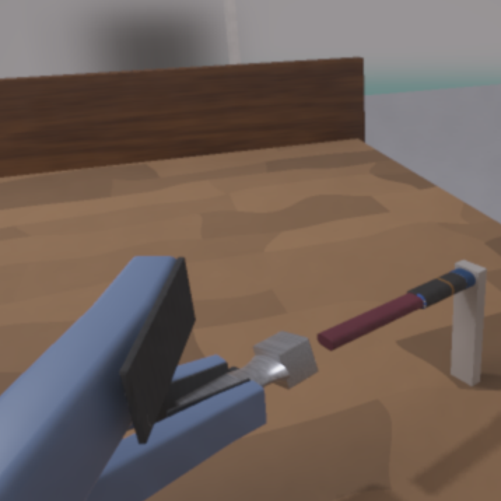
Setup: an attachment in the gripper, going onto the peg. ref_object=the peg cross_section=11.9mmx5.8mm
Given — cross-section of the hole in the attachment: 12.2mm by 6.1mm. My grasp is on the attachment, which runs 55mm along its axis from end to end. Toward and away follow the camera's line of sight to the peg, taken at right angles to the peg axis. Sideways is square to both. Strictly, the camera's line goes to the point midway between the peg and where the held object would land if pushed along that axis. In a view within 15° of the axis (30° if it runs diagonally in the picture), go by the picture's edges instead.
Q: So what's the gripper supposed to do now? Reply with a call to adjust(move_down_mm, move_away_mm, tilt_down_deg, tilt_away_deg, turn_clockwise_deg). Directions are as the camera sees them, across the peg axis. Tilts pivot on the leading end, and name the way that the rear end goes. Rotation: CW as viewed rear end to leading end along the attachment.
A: adjust(1.2, -1.3, -4, -3, 16)
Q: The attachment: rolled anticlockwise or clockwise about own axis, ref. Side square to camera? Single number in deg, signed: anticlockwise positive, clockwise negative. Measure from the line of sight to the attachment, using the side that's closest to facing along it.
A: -23
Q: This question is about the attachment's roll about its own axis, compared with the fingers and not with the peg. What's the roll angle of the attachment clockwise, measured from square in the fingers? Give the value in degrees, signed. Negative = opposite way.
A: -12
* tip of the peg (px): (324,342)
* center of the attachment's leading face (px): (299,350)
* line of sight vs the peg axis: 60°
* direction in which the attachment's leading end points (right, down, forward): [0.74, -0.34, 0.58]
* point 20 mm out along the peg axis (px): (287,359)
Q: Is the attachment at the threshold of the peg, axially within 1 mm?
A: no
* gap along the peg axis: 1.23 cm
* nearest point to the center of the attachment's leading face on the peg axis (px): (302,352)
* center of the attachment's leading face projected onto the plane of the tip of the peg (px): (322,340)
